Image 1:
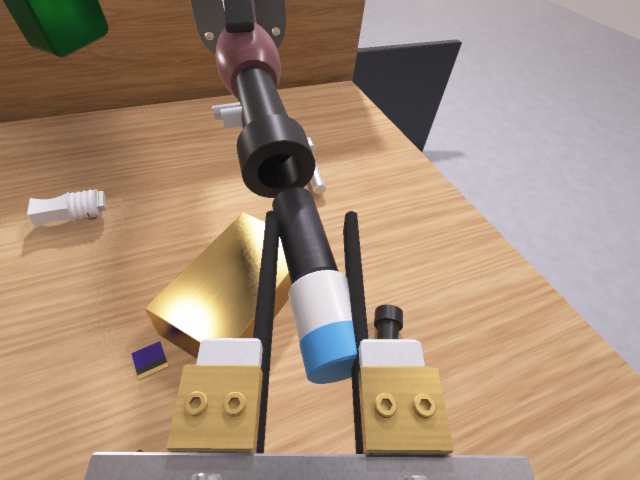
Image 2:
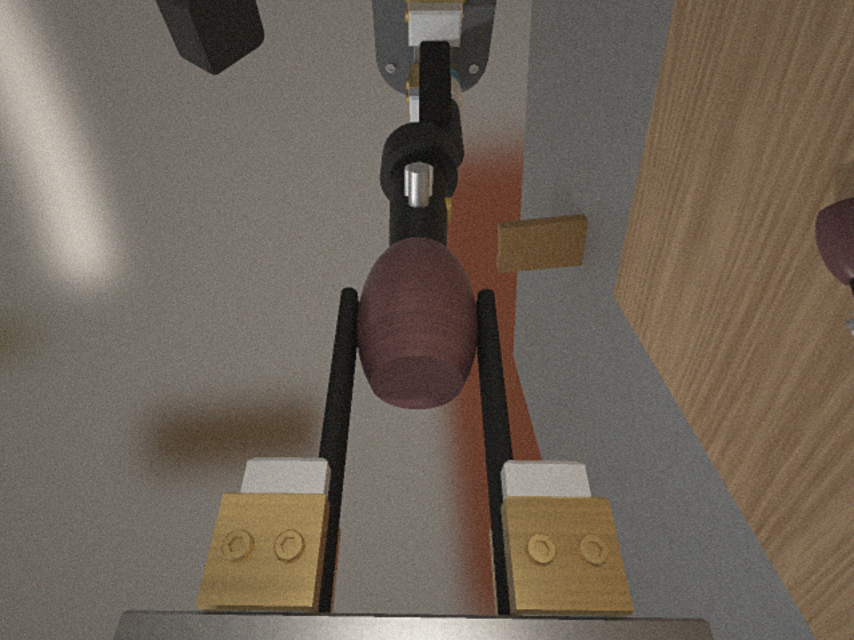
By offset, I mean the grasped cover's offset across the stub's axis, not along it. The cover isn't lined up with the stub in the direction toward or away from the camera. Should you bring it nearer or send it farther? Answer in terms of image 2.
Farther
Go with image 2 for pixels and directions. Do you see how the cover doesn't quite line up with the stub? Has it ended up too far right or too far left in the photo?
It's ended up too far left.
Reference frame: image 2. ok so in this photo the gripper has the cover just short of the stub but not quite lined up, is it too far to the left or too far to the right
too far to the left
